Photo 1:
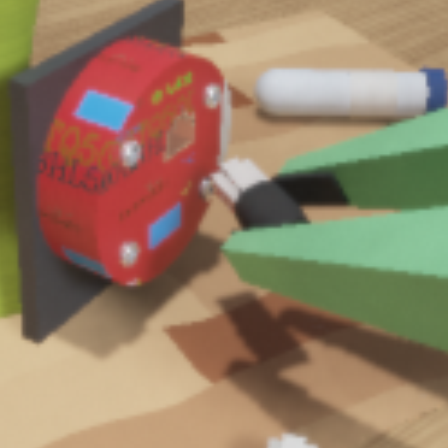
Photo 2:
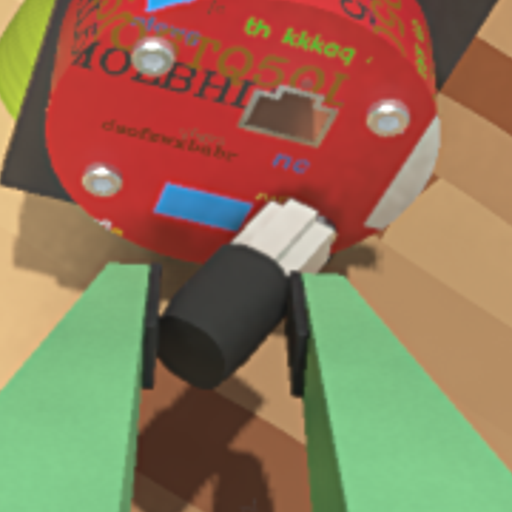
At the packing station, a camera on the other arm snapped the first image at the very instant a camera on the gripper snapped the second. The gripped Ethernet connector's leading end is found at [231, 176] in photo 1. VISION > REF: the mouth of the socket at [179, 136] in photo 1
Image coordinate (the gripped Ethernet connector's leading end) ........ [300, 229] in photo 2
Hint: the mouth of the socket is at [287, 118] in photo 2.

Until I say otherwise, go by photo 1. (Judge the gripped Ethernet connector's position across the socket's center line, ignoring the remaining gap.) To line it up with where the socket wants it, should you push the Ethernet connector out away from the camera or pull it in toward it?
Pull in
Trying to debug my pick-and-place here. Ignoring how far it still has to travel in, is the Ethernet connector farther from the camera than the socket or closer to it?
Farther
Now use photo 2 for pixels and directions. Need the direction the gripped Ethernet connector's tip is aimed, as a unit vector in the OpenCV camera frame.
[0.56, -0.52, 0.65]
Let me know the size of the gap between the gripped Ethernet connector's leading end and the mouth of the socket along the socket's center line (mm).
13.3 mm
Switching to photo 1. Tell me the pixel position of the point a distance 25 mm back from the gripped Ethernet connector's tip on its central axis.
[275, 222]
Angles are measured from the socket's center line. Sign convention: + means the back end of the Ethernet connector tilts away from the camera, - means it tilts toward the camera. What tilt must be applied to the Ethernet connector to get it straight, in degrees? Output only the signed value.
+27.0
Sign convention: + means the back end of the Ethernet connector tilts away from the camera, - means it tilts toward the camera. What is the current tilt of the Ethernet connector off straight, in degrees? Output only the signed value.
-27.0
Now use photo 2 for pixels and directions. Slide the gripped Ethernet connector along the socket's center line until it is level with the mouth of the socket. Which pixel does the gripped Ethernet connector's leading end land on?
[299, 170]
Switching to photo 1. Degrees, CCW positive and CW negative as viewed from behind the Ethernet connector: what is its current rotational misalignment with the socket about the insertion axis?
15.8°
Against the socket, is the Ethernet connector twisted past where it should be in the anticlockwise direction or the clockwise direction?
anticlockwise
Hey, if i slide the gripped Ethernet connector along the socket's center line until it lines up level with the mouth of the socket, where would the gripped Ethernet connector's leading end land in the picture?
[190, 161]
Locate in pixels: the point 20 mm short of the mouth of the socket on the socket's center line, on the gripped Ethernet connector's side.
[242, 158]
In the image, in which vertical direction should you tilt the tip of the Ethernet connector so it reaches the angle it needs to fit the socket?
Down
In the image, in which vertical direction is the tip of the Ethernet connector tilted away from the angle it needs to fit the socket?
Up
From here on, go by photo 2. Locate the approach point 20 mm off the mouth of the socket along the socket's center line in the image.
[287, 211]
